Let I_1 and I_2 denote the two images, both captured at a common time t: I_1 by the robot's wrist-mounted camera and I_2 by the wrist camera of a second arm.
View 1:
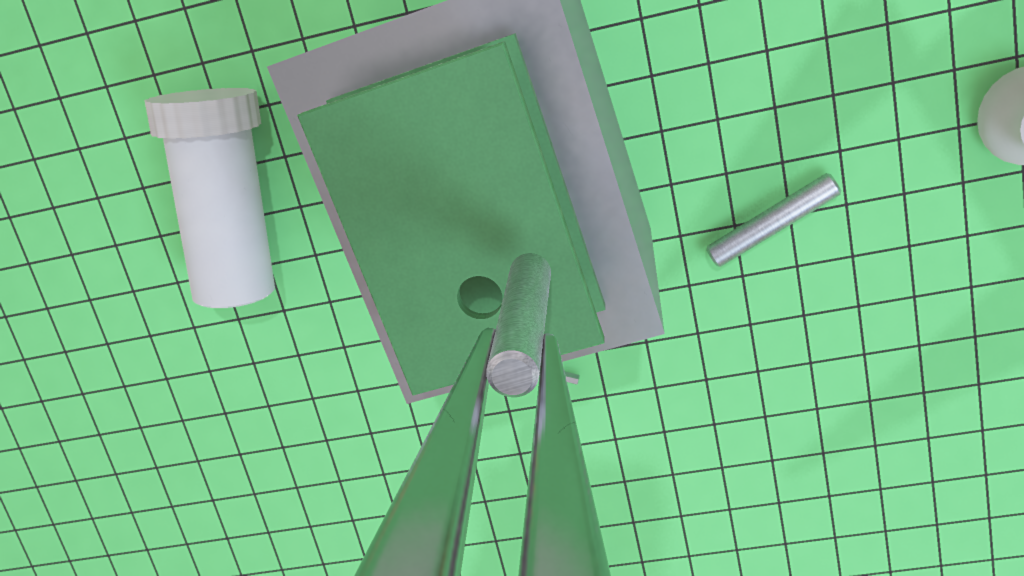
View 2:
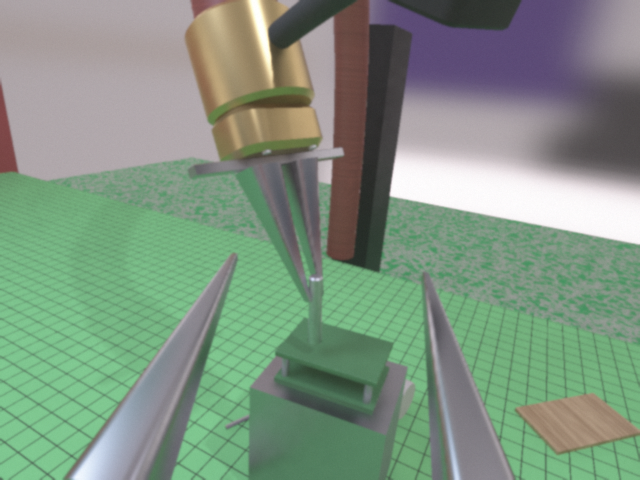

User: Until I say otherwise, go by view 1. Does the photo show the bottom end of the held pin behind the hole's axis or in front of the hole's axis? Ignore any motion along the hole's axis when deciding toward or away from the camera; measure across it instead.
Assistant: in front
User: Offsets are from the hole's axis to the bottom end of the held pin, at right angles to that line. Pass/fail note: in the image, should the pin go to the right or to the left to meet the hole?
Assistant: To the left
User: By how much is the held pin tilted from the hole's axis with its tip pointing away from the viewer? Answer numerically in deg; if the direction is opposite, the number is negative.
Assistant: -2
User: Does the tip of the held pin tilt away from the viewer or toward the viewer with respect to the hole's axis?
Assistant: toward
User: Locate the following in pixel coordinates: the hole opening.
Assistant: (479, 297)
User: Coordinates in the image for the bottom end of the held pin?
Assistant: (530, 270)
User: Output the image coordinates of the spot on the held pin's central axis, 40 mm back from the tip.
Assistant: (515, 359)
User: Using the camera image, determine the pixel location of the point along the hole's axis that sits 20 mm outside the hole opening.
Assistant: (465, 333)
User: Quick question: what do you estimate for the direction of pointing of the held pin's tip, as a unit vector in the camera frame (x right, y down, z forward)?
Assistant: [0.09, -0.38, 0.92]
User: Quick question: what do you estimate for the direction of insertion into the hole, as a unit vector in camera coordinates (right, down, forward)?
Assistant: [0.11, -0.34, 0.94]
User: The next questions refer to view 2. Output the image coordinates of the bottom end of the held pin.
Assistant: (314, 342)
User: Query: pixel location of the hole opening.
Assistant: (314, 340)
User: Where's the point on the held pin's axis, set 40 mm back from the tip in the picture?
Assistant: (315, 285)
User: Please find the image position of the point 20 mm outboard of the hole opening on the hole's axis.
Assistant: (316, 314)
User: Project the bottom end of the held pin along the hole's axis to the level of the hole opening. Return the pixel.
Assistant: (313, 354)
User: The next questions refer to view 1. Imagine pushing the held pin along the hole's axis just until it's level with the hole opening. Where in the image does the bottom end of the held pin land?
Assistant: (534, 257)
